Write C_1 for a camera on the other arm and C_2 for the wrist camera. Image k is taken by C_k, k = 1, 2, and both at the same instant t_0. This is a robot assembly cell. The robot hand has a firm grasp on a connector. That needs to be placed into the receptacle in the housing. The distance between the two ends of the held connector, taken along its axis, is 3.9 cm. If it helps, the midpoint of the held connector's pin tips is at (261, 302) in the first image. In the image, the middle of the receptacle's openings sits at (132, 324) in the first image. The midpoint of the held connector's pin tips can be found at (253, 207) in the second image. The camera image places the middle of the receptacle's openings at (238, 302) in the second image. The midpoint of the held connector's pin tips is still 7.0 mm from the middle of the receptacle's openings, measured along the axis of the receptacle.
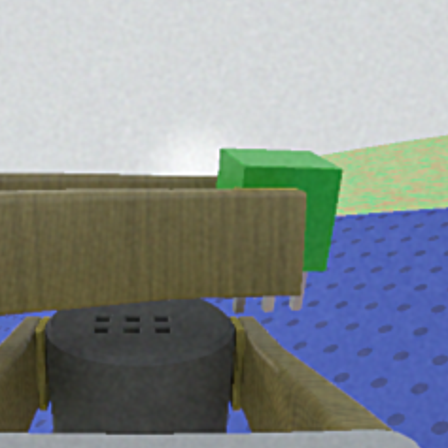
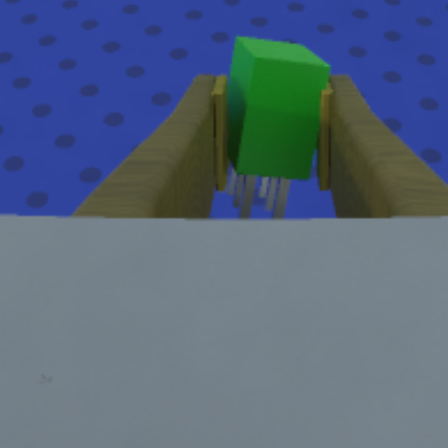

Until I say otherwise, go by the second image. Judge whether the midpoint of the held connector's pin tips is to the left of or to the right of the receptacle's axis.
Right

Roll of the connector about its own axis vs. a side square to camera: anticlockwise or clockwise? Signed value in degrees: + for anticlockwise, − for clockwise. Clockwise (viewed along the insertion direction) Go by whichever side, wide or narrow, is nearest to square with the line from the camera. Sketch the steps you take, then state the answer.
Across its tip, its midline runs from (232, 205) to (274, 208)
Square to the camera, that would run from (232, 203) to (274, 210)
So it's rolled about 14° anticlockwise
So: 14

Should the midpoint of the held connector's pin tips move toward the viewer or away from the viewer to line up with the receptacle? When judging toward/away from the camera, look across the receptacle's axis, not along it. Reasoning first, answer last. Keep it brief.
The second image: tip at (253, 207), receptacle at (238, 302)
The first image: tip at (261, 302), receptacle at (132, 324)
Let g be the gap along the axis, d the offset away from the second image's camera, and s the offset to the right in the second image
s ≈ 2.4 mm
In the second image it looks 23.3 mm out along the axis: 0.86 g + 0.51 d = 23.3
In the first image it looks 33.8 mm across the axis (right is positive): 1.0 d = 33.8
Solving: g = 7.0 mm, d = 33.8 mm
So: Toward

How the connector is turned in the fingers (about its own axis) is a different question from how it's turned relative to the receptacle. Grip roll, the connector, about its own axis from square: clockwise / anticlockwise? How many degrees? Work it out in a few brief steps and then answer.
Across its tip, its midline runs from (232, 205) to (274, 208)
Square in the fingers, that would run from (232, 203) to (274, 210)
So it's rolled about 12° anticlockwise
So: Anticlockwise, 12°

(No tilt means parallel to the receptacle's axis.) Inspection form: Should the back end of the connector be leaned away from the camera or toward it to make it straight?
The back end should be leaned 2° toward the camera.

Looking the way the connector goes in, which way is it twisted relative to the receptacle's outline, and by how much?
Counterclockwise, 12°

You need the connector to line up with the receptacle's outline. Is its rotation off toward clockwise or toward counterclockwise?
It's off toward counterclockwise.

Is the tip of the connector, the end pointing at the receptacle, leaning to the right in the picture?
No

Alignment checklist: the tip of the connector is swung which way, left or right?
left
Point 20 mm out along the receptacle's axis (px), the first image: (131, 251)
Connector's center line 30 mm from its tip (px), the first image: (276, 193)
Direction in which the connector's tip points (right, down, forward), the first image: [-0.04, 0.86, 0.51]
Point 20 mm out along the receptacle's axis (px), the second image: (241, 214)
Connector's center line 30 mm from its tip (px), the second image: (274, 87)
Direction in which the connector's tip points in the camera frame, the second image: [-0.17, 0.96, 0.22]
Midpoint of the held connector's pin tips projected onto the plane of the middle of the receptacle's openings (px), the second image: (252, 233)
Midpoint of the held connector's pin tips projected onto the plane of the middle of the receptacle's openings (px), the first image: (259, 327)
